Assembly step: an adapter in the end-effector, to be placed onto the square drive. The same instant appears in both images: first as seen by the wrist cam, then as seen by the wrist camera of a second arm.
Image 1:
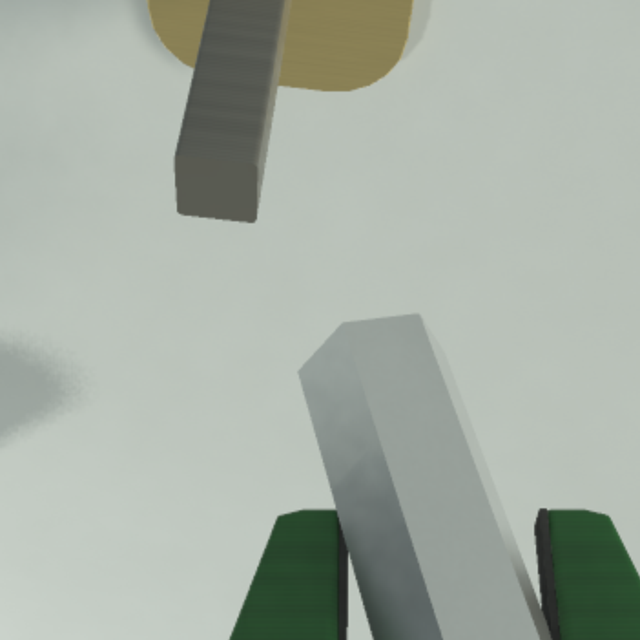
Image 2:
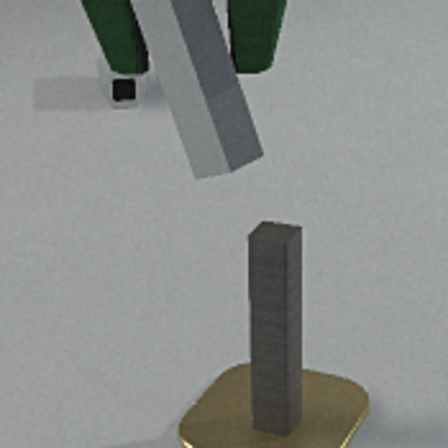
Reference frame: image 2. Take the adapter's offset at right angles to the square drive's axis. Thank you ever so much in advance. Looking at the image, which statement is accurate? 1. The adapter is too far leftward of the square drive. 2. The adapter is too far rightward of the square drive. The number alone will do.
1

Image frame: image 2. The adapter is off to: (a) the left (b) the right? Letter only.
a

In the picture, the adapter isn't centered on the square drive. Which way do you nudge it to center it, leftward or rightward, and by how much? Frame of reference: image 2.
Rightward, 10 mm

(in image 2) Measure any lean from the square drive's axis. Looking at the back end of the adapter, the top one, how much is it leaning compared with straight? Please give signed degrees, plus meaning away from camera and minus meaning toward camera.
+6°

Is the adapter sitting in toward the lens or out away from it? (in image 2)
out

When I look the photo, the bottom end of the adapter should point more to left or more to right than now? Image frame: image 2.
left

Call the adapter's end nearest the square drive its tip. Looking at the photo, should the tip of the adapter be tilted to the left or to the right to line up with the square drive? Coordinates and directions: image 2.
To the left.
